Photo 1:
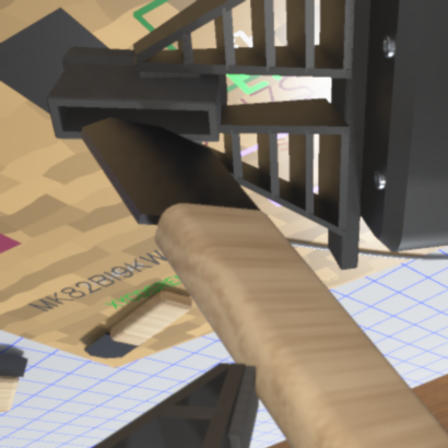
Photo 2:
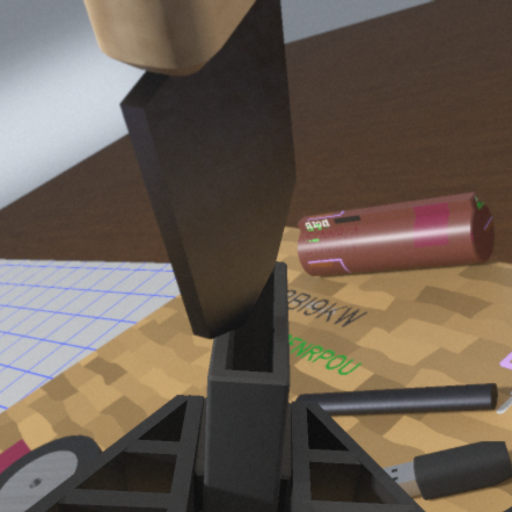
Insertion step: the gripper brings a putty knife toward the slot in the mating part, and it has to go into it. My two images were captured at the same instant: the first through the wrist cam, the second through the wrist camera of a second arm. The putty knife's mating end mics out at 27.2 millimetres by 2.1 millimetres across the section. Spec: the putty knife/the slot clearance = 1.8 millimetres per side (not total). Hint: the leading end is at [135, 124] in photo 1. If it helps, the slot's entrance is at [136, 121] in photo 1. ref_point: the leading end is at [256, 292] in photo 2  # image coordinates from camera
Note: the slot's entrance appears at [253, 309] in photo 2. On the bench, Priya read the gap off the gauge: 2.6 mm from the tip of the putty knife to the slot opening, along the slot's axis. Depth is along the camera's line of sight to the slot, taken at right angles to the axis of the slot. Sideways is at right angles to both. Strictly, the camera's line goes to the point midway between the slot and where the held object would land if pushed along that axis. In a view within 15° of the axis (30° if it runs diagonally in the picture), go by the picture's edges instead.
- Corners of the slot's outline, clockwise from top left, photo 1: [56, 105], [208, 110], [210, 135], [62, 131]
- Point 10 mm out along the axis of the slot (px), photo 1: [131, 138]
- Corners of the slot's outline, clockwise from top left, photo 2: [238, 262], [275, 265], [274, 372], [224, 369]
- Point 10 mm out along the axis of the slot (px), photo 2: [258, 239]
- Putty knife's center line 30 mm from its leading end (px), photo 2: [220, 94]
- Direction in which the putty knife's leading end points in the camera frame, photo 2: [0.05, 0.57, 0.82]
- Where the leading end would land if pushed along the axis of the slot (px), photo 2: [255, 310]
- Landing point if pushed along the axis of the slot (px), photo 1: [136, 119]
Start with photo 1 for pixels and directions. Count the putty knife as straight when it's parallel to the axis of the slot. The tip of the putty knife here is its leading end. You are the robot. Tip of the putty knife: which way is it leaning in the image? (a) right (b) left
b
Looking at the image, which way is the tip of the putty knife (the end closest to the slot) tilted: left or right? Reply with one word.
left
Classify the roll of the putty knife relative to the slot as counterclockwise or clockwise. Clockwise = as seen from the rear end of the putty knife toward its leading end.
Clockwise
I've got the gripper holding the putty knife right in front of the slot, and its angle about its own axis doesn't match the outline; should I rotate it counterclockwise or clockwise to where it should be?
Rotate it 21.6° counterclockwise.
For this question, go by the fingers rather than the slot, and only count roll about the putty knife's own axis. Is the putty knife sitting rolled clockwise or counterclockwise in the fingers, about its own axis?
Clockwise
